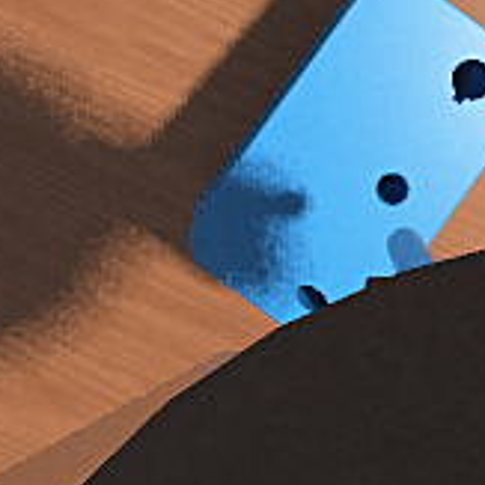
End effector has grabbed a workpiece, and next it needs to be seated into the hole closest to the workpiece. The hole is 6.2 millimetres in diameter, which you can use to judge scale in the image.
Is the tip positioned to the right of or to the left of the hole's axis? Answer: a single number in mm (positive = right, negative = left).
-2

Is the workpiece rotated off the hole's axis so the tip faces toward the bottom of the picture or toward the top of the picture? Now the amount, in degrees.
0.0 degrees

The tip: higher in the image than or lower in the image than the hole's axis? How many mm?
Lower, 2 mm

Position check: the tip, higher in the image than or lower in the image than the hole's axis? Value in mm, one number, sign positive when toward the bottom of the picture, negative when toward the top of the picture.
2
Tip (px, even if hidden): (404, 244)
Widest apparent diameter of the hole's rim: 31 px
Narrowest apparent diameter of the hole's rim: 31 px
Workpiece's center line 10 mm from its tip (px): (412, 261)
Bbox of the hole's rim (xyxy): [376, 173, 408, 205]
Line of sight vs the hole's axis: 12.3 degrees
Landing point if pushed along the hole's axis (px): (383, 202)
